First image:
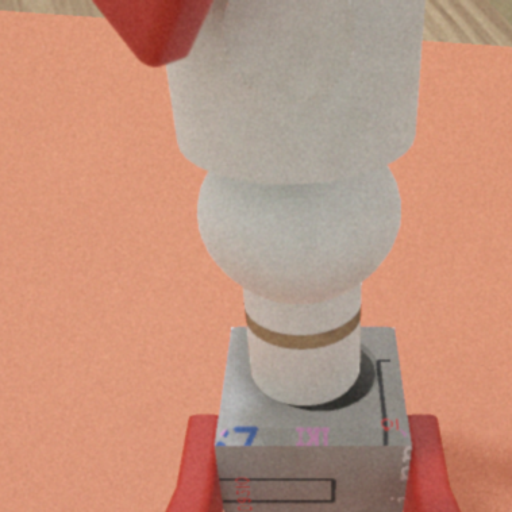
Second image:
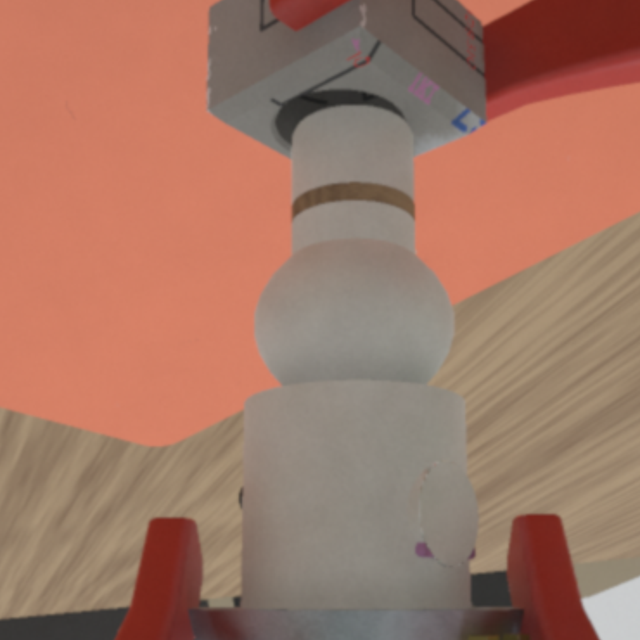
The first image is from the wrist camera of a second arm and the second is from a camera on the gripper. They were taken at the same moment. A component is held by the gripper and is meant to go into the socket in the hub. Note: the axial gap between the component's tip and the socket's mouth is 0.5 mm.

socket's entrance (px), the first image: (320, 369)
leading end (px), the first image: (305, 369)
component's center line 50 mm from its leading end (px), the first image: (295, 104)
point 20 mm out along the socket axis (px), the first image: (320, 281)
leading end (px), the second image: (352, 135)
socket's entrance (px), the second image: (338, 128)
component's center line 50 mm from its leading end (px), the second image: (354, 430)
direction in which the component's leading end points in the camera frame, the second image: [0.00, -0.98, 0.18]
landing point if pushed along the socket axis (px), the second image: (352, 133)
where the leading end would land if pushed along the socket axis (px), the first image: (305, 371)

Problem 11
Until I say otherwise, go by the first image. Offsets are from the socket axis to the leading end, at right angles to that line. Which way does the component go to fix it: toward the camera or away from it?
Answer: Away from the camera, 0.7 mm.

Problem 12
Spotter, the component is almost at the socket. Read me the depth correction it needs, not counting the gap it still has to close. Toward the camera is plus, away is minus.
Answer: -0.7 mm

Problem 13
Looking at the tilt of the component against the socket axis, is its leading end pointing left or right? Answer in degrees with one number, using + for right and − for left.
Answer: +1

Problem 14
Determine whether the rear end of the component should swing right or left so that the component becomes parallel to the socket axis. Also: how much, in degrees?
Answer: right, 1°

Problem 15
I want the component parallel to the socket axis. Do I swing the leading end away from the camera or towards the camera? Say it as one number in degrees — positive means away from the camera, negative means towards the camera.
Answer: +1

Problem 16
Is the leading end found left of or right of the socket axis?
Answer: left

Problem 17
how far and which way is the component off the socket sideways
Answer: 2.8 mm left

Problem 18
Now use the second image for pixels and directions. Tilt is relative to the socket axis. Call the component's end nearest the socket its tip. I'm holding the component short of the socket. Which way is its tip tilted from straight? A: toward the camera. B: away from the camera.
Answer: A

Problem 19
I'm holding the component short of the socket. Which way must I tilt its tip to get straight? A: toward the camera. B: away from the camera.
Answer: B
